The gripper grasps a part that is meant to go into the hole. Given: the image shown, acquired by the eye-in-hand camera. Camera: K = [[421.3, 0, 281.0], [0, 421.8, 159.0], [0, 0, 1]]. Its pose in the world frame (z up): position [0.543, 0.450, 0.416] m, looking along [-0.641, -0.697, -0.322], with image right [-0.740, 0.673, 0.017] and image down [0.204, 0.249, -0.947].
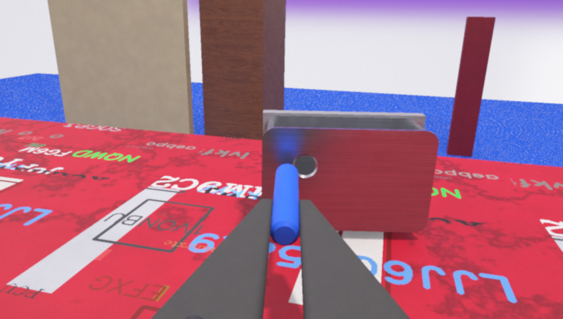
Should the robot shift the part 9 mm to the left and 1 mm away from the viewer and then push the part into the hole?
Not yet. That move goes the wrong way. Tilt the part's rear end 4 degrees toward the viewer, pivoting on its tip. Shift the part 9 mm to the right and 1 mm away from the viewer. Then slide it straight in.
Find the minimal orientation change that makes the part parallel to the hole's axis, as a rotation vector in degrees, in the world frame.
[3, -3, 0]
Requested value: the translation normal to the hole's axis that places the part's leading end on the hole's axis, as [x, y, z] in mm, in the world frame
[-6.6, 6.2, 0.0]
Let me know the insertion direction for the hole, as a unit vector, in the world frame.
[-0.69, -0.73, 0.00]
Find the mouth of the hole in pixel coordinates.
(305, 166)
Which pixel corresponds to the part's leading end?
(287, 172)
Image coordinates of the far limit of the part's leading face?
(287, 180)
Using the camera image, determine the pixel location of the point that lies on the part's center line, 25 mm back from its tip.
(286, 197)
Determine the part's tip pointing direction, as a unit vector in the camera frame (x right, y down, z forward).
[0.03, -0.39, 0.92]
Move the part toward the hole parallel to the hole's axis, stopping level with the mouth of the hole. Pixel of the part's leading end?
(287, 165)
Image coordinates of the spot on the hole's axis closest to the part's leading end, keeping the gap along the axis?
(305, 173)
